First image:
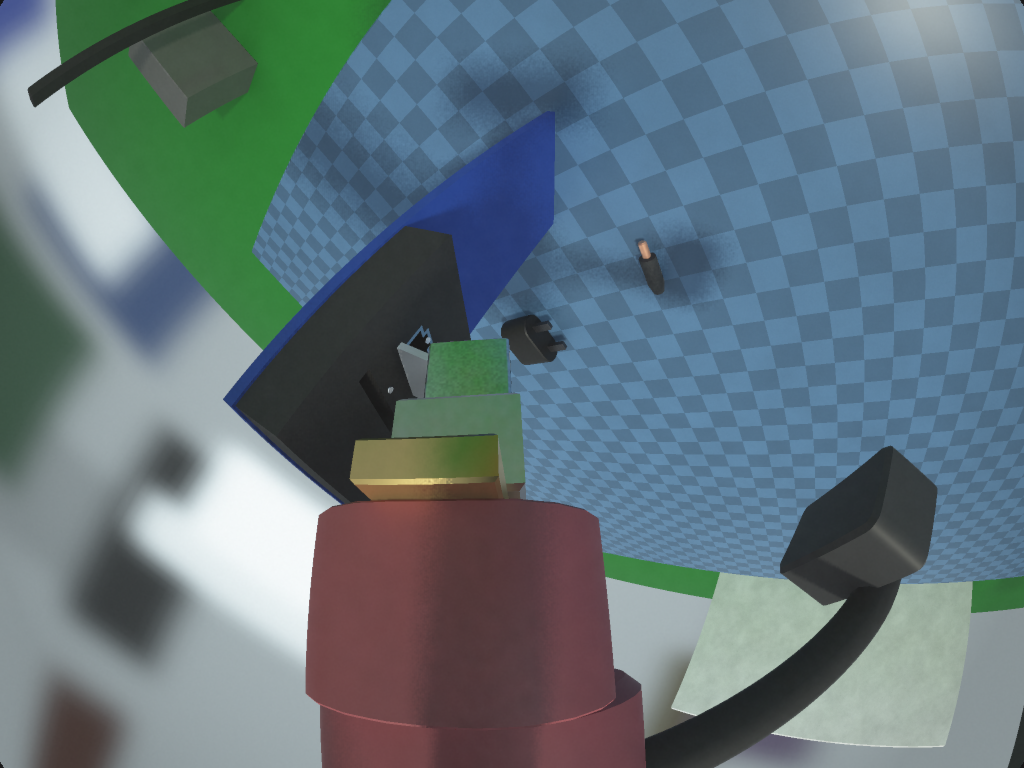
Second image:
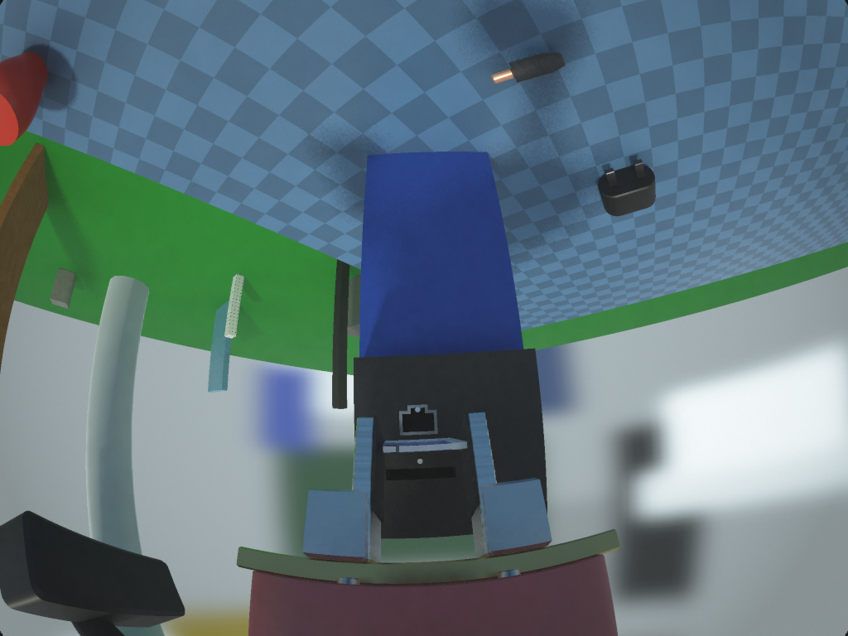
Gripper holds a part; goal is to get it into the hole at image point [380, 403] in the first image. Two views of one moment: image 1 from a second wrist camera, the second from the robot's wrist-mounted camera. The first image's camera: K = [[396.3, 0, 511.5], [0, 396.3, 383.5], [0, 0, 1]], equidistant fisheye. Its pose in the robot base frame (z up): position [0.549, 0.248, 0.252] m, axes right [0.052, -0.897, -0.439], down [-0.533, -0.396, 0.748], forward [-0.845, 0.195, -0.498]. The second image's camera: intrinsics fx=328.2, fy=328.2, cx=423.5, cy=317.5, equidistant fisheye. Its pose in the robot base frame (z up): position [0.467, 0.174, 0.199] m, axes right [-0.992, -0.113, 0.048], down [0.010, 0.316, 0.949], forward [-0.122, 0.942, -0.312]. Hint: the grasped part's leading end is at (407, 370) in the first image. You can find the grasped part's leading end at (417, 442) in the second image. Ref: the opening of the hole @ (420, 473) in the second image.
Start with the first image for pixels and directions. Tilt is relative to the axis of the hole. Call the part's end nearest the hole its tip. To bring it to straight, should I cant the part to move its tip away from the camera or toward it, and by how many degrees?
Tip away from the camera, 4°

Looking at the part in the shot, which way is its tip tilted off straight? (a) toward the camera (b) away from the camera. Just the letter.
a

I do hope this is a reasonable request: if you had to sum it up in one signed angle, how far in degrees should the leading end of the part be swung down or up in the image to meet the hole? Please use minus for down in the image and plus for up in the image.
-2°

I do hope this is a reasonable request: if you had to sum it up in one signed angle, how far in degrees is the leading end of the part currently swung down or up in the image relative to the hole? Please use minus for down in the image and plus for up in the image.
+2°

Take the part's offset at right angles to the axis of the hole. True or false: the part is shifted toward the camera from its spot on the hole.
False

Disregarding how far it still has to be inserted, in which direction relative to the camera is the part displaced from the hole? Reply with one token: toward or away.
away

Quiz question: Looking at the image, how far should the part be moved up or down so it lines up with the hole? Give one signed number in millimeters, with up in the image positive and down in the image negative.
-12 mm

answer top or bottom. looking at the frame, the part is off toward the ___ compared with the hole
top
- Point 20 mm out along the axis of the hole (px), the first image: (439, 430)
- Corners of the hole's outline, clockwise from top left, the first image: (369, 368), (397, 420), (389, 432), (358, 381)
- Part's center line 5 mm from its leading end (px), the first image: (421, 377)
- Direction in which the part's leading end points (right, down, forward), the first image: [-0.90, -0.38, 0.22]
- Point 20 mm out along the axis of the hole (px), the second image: (420, 483)
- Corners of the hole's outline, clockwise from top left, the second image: (385, 469), (455, 466), (456, 477), (386, 480)
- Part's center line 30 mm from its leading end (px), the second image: (425, 447)
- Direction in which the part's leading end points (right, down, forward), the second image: [-0.08, 0.32, 0.94]
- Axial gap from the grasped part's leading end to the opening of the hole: 1 mm
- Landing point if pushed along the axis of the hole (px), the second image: (418, 442)
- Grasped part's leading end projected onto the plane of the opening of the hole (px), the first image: (404, 369)
